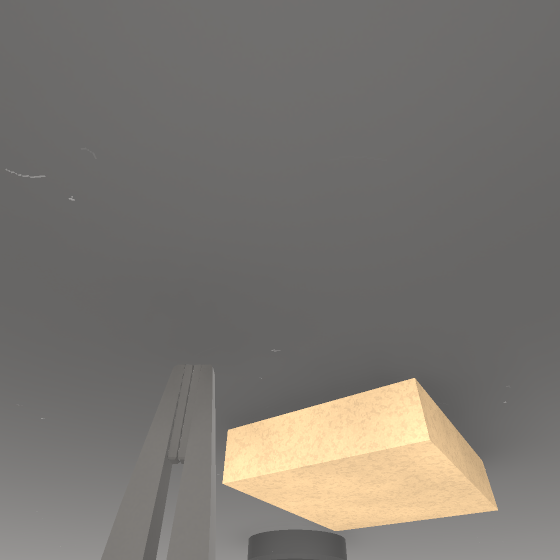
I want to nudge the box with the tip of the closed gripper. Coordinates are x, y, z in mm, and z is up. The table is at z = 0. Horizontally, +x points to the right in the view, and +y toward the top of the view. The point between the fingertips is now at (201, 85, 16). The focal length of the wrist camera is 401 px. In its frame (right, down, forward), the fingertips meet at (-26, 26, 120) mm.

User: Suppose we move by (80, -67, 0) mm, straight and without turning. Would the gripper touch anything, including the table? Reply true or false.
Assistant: true
